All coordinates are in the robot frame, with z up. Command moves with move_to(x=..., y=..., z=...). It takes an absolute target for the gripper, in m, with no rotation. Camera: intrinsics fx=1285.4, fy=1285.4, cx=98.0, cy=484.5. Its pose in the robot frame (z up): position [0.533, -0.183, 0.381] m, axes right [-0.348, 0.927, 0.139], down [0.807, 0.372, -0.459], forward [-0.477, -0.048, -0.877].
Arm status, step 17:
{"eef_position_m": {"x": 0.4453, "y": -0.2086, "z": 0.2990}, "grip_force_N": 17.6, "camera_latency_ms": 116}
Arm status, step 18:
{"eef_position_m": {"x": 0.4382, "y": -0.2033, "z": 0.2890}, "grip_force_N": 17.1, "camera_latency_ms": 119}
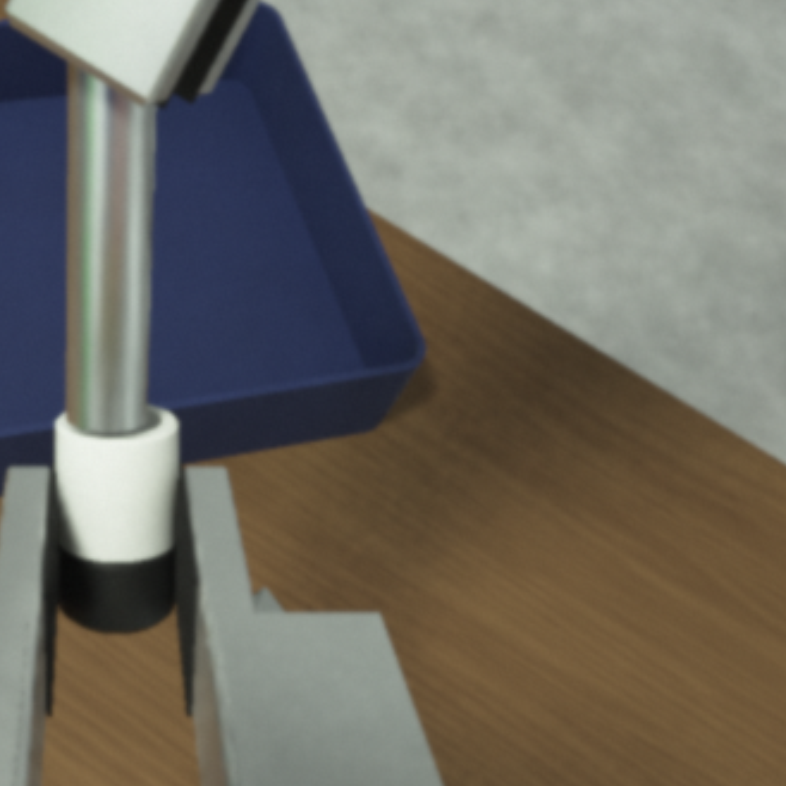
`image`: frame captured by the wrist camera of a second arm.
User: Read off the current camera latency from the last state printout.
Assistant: 119 ms
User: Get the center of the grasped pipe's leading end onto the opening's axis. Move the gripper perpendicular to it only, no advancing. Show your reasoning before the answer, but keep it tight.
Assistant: Now at {"x": 0.4382, "y": -0.2033, "z": 0.2890}
Move by {"x": -0.0030, "y": 0.0005, "z": -0.0020}
x: 0.4382 - 0.0030 = 0.4352
y: -0.2033 + 0.0005 = -0.2028
z: 0.2890 - 0.0020 = 0.2870
Answer: move_to(x=0.4352, y=-0.2028, z=0.2870)
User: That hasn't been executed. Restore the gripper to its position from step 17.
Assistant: move_to(x=0.4453, y=-0.2086, z=0.2990)
